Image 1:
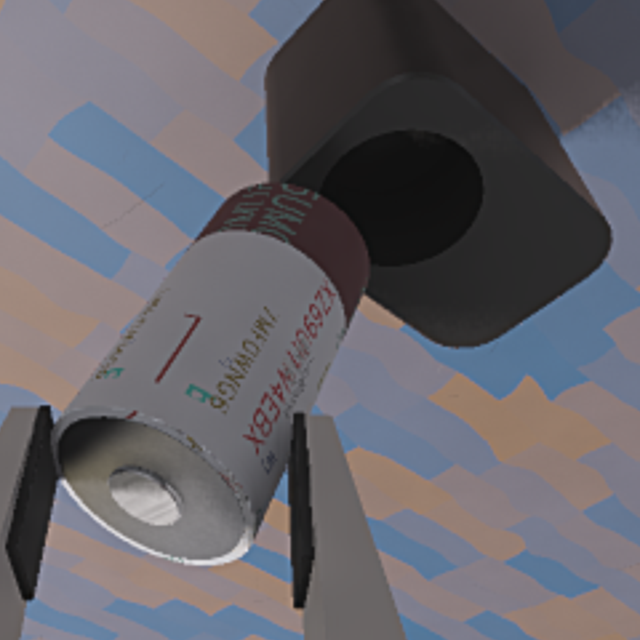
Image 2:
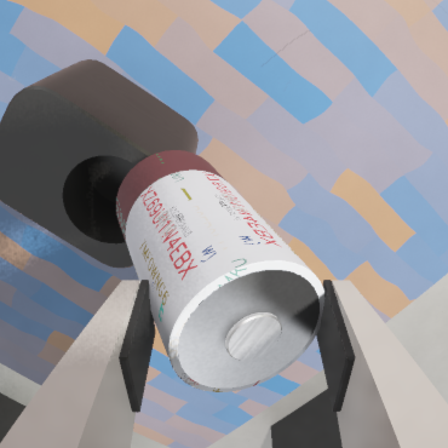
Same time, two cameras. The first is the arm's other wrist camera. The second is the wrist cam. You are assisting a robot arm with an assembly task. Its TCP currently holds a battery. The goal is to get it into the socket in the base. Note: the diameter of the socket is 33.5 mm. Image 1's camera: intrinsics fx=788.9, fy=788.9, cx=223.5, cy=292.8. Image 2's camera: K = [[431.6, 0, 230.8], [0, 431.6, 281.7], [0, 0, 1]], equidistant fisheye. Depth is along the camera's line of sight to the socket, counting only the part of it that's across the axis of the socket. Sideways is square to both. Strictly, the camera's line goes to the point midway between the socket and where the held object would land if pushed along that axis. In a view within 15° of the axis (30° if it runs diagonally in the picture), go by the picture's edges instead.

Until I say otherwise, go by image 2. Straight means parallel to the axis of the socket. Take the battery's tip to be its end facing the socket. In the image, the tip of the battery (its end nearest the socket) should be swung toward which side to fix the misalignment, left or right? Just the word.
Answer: right
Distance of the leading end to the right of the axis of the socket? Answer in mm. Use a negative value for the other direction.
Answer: +18.2
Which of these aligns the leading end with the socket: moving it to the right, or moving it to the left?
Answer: left
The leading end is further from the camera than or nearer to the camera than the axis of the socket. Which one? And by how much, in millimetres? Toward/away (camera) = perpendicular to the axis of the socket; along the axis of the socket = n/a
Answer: nearer, 14.9 mm
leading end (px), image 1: (288, 255)
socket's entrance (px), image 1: (399, 202)
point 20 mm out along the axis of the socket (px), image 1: (415, 263)
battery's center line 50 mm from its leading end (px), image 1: (180, 437)
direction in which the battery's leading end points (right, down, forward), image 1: [0.39, -0.59, 0.71]
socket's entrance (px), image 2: (108, 201)
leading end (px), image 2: (170, 201)
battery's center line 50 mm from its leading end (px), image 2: (231, 300)
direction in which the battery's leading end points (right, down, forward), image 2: [-0.37, -0.56, 0.74]
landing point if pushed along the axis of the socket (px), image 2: (174, 185)
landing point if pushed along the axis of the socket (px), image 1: (285, 220)
